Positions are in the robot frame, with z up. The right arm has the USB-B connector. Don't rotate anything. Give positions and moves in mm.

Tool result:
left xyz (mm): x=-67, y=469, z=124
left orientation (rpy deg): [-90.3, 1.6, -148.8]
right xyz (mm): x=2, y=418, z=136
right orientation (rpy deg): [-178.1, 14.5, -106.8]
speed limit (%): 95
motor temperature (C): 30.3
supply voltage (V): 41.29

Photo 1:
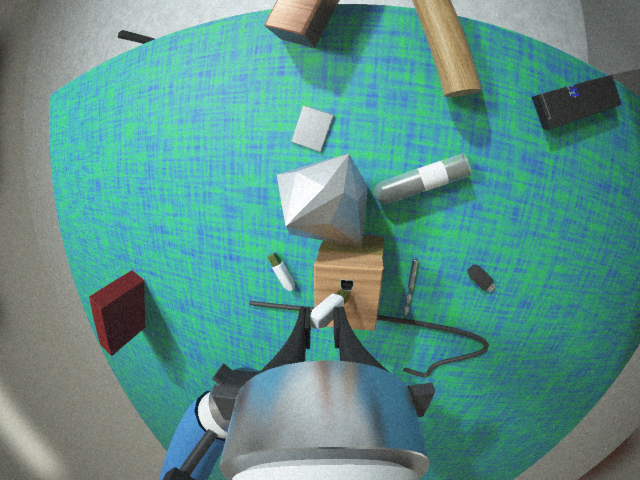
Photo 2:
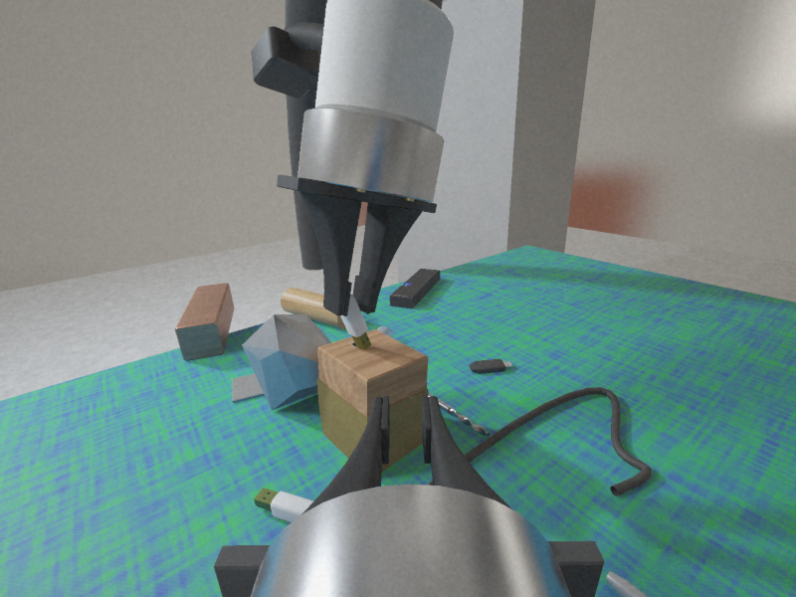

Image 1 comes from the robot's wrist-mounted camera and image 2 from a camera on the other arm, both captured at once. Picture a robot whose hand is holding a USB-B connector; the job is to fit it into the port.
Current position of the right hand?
x=2, y=418, z=136
